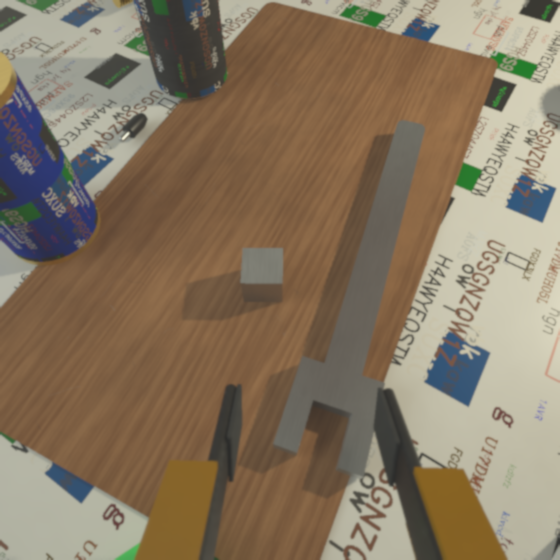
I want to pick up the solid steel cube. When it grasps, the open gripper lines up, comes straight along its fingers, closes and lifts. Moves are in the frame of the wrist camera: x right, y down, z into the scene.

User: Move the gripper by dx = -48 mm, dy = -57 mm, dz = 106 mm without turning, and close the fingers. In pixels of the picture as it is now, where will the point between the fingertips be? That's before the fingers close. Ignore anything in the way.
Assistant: (226, 273)

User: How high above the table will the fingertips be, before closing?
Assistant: 12 mm

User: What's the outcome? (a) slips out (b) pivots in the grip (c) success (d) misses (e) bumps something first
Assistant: e
